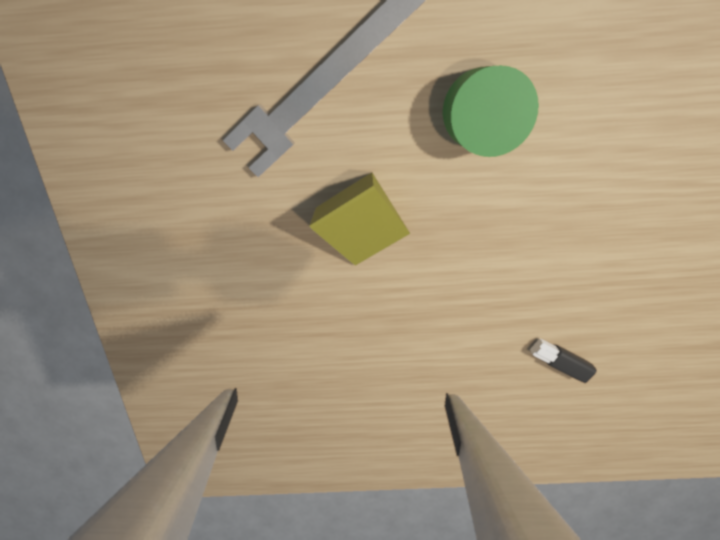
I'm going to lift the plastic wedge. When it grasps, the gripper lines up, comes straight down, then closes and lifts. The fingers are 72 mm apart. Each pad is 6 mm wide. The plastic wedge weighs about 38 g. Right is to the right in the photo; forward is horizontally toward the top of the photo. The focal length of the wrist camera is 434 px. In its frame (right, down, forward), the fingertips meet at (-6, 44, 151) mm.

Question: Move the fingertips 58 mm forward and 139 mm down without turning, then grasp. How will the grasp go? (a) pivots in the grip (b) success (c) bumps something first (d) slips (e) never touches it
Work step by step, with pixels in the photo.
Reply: Open fingertips: (289, 156) and (411, 159)
Their height above the table: 14 mm
Way in: clear.
Between the pads: nothing. They close 8 mm to the side of it.
Answer: e
